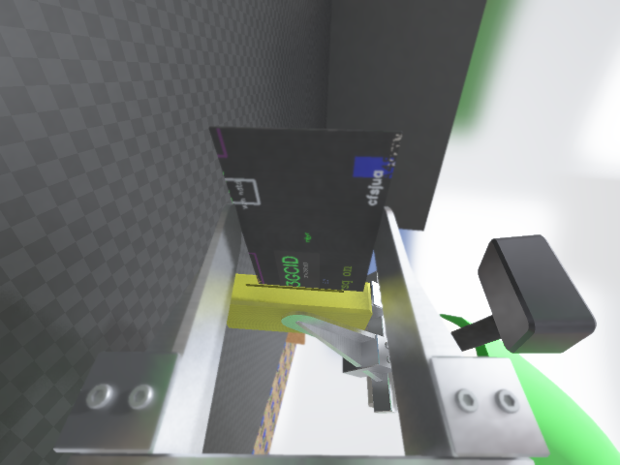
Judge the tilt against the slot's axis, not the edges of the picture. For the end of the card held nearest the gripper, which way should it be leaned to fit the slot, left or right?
right

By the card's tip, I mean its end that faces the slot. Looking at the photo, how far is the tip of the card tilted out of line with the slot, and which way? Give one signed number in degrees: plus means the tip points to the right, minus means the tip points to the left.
2°

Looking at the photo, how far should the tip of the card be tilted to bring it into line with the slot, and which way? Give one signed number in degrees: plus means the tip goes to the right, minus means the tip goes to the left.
-2°

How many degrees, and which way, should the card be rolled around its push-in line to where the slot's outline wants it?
2° counterclockwise.

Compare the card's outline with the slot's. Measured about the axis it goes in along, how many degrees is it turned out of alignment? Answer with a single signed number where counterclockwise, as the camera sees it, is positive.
-2 degrees

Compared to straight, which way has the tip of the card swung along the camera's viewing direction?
Toward the camera

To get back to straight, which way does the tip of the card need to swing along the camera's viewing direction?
Away from the camera

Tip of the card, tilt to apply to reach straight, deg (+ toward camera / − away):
-2°

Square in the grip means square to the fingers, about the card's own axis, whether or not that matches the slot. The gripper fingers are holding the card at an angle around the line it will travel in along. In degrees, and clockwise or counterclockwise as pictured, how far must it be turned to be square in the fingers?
5 degrees, counterclockwise

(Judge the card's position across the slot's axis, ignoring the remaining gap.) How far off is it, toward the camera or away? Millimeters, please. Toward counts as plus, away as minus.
+4.3 mm

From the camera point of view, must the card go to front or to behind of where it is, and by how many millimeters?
To behind, 4.3 mm

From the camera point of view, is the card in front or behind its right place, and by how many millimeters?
In front, 4.3 mm

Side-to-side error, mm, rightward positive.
8.5 mm

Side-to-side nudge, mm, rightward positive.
-8.5 mm

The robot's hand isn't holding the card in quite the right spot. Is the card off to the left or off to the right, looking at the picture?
It's off to the right.
